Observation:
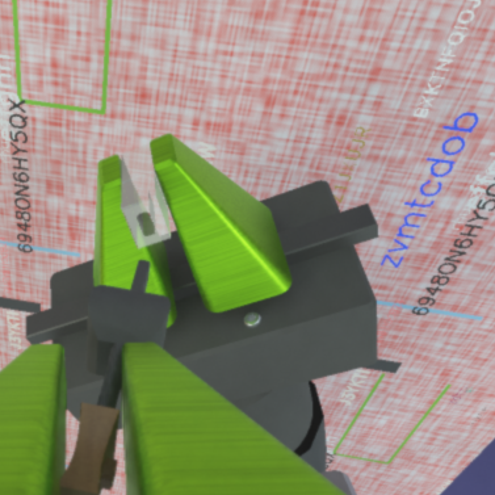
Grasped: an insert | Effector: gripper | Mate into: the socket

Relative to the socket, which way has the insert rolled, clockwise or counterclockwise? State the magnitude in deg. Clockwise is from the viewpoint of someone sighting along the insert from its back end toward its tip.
Clockwise, 26°
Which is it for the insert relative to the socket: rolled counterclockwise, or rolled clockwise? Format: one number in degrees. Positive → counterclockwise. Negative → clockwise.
-26
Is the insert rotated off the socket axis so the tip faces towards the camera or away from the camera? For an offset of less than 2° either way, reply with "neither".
Towards
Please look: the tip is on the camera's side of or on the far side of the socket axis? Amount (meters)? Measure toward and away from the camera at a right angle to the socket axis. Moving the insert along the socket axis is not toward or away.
Camera's side, 0.0039 m
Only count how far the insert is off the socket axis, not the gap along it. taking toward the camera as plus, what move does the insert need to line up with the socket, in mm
-3.9 mm
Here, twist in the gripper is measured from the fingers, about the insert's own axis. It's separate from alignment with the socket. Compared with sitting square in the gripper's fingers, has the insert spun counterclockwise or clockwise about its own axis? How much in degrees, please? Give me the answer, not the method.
Clockwise, 3°
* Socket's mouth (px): x=146, y=224
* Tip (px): x=143, y=270
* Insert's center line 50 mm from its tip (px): x=89, y=468
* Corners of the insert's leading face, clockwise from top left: x=138, y=258, x=150, y=260, x=147, y=282, x=135, y=280
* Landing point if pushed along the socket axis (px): x=141, y=209
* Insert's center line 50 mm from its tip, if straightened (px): x=150, y=458
